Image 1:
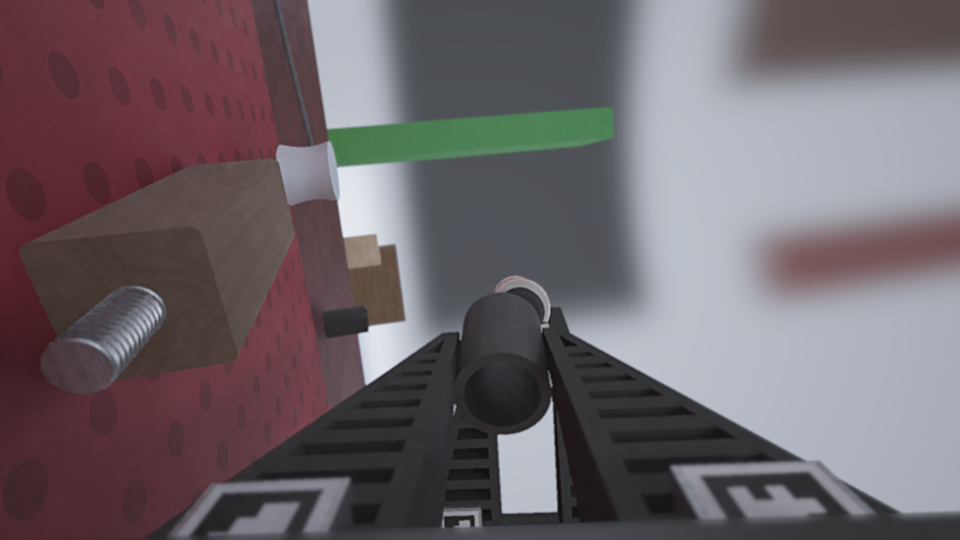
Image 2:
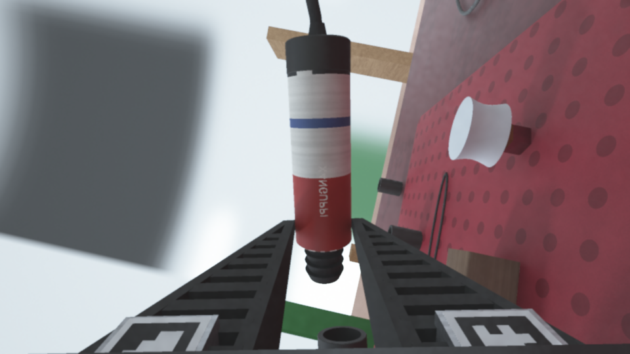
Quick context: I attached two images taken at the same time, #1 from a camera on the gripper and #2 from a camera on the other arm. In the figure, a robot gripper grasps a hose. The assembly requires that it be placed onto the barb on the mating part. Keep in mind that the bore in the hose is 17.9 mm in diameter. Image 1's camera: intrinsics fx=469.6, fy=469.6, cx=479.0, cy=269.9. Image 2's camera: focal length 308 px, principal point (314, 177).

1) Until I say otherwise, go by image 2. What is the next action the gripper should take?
Tilt the hose's back end 21.2 degrees away from the camera, pivoting on its leading end. Move the hose 7 mm left and 1 mm away from the camera. Then slide it straight on.
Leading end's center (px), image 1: (501, 327)
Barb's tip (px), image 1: (521, 313)
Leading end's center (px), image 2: (341, 334)
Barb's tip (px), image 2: (324, 275)
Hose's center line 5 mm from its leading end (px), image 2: (342, 345)
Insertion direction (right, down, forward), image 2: [-0.03, -0.97, -0.23]
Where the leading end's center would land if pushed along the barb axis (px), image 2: (340, 276)
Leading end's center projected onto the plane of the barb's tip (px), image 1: (501, 317)
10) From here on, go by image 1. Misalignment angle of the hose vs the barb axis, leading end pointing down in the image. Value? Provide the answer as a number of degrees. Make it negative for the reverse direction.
-21.2
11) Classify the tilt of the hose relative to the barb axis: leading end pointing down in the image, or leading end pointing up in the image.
Up
